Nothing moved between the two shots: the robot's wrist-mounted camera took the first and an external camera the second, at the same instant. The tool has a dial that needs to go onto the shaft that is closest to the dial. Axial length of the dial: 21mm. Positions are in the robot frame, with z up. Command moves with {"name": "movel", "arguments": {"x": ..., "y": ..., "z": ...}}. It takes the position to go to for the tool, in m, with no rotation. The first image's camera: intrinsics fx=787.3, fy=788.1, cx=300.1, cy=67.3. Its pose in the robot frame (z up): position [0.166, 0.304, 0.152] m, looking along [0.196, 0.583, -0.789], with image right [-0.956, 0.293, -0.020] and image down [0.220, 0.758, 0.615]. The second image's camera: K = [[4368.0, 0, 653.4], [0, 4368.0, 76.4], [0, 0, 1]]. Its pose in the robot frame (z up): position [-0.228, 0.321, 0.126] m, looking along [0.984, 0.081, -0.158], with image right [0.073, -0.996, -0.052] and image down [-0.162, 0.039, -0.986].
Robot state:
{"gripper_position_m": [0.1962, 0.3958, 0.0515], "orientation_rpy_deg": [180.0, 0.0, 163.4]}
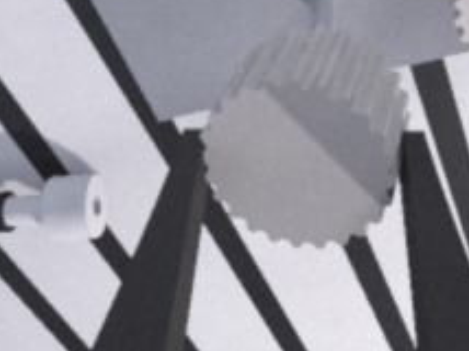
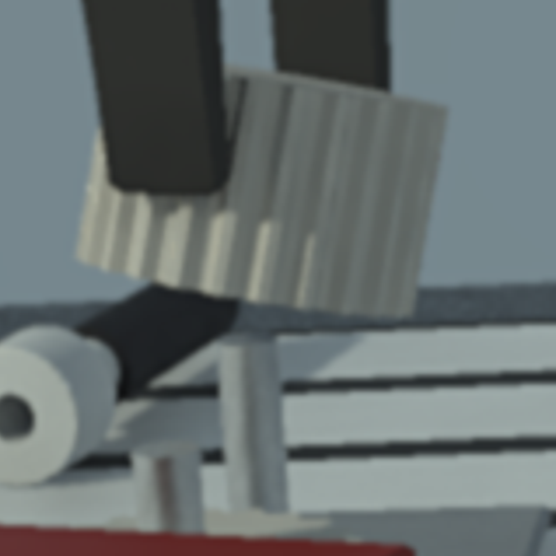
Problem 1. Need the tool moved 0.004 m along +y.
{"name": "movel", "arguments": {"x": 0.1962, "y": 0.3998, "z": 0.0515}}
